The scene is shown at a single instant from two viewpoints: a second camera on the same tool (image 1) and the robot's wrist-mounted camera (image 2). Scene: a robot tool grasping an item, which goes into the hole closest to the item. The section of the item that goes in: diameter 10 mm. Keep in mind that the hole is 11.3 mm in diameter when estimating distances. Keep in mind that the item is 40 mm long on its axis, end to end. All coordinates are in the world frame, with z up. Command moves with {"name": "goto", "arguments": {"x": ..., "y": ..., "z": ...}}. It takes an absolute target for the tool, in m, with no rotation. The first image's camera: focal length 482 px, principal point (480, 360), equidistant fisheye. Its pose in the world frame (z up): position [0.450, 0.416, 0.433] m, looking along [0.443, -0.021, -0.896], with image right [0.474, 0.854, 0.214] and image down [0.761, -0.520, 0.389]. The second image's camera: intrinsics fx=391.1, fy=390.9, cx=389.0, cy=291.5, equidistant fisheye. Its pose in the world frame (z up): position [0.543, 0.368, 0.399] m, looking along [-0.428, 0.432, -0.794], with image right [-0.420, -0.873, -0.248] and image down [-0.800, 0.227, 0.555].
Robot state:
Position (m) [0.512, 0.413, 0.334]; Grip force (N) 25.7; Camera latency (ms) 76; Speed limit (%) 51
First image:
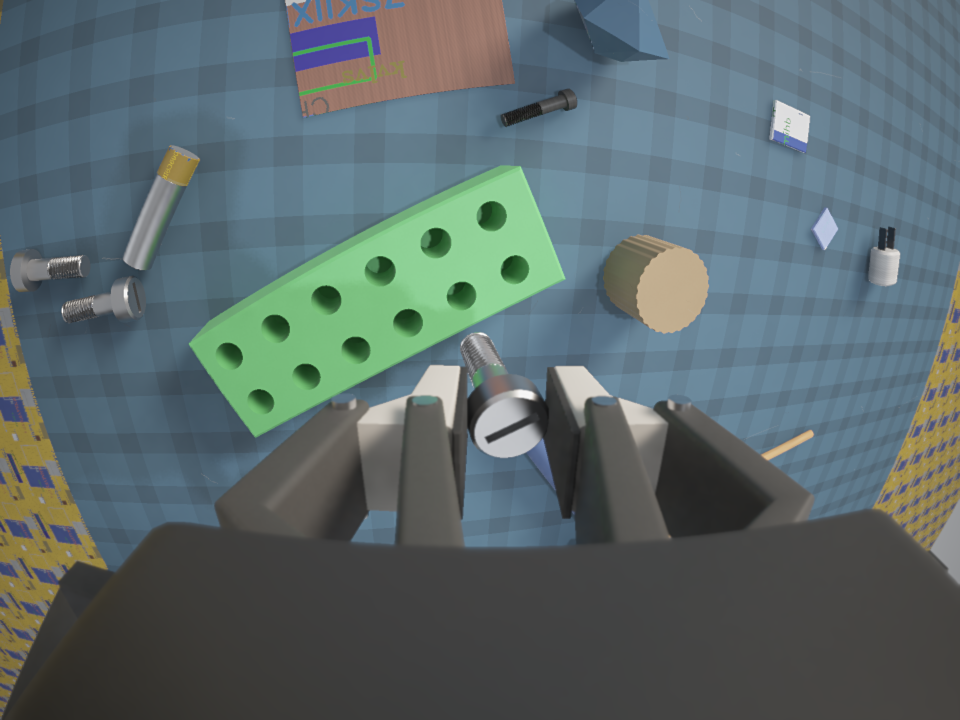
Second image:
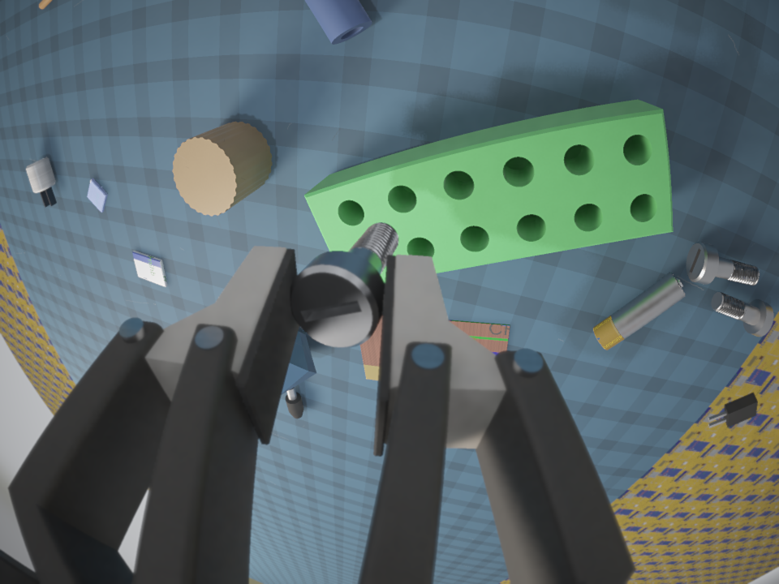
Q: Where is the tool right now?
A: [0.512, 0.413, 0.334]
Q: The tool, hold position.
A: {"name": "goto", "arguments": {"x": 0.512, "y": 0.413, "z": 0.334}}
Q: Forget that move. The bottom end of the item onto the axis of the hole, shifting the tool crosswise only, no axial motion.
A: {"name": "goto", "arguments": {"x": 0.510, "y": 0.418, "z": 0.334}}
